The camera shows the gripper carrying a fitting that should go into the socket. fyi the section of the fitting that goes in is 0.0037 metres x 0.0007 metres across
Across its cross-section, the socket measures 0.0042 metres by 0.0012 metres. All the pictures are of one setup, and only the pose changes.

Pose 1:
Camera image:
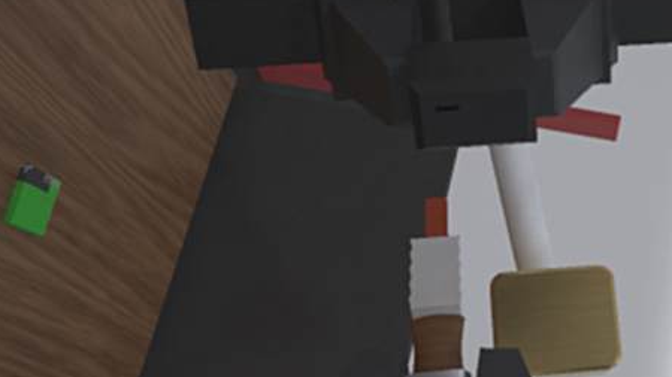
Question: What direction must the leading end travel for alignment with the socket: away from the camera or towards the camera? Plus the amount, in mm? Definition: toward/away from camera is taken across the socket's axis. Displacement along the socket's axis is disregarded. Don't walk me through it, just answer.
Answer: 2.8 mm towards

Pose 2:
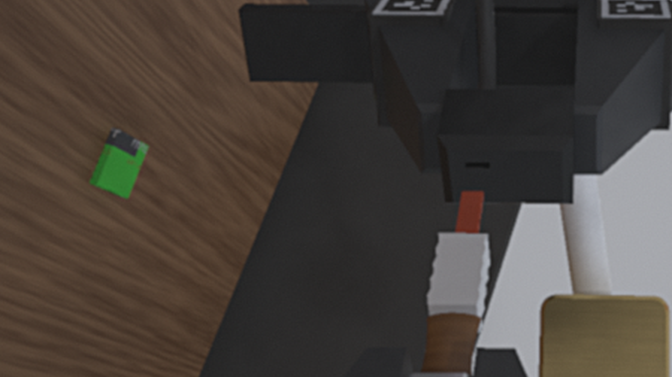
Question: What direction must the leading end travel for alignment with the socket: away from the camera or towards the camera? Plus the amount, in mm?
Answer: 0.0 mm

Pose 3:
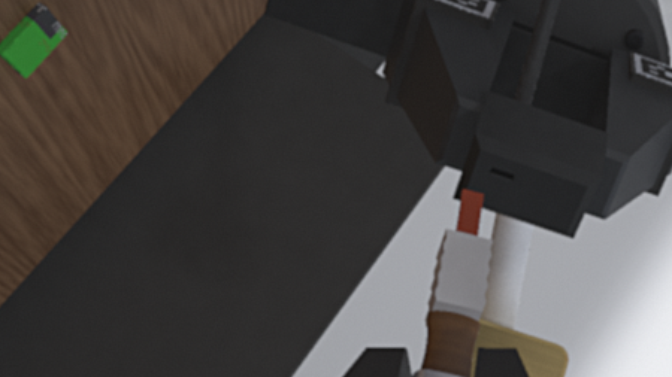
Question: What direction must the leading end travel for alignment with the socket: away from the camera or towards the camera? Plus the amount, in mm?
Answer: 0.1 mm away

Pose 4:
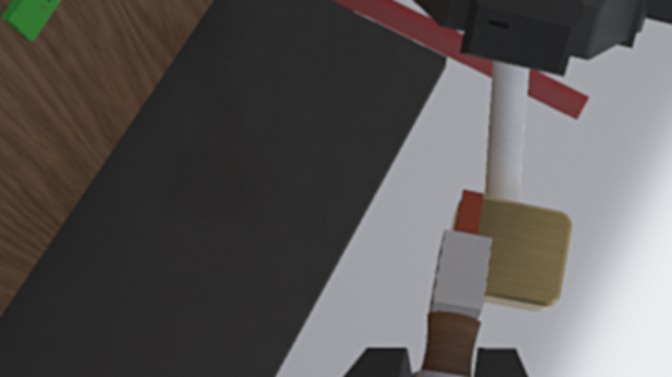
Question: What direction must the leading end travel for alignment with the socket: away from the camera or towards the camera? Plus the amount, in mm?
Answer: 0.1 mm away

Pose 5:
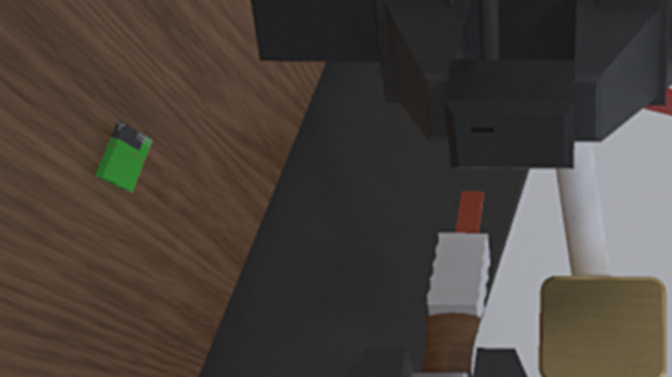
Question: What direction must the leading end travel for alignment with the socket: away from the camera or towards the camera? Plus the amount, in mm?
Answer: 0.1 mm away

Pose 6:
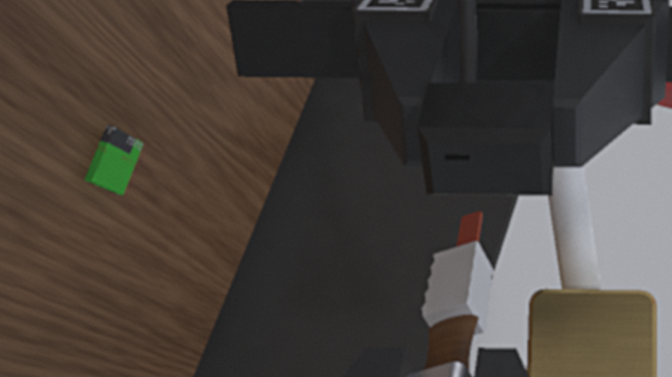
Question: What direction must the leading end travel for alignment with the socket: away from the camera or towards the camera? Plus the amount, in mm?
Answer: 3.2 mm towards

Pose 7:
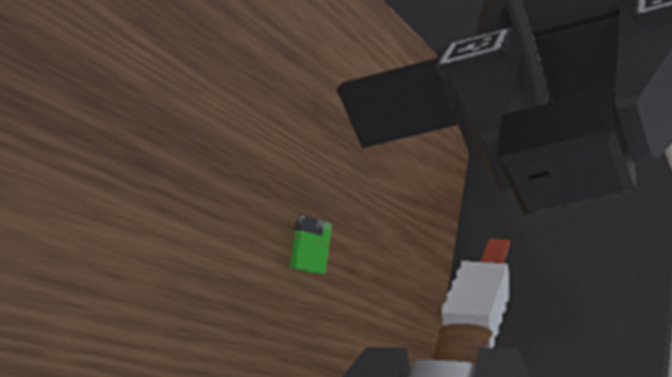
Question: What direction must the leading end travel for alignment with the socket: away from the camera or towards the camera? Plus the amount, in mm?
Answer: 2.1 mm away
